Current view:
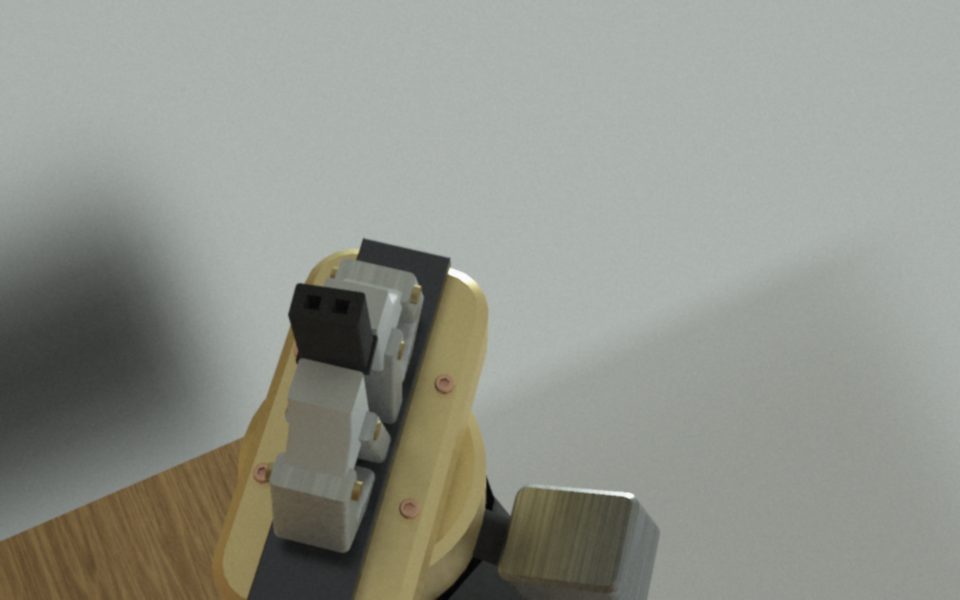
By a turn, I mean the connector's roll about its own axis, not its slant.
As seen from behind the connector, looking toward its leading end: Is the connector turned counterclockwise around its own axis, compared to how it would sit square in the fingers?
No
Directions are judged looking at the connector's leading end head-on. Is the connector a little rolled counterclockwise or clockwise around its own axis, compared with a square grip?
Counterclockwise
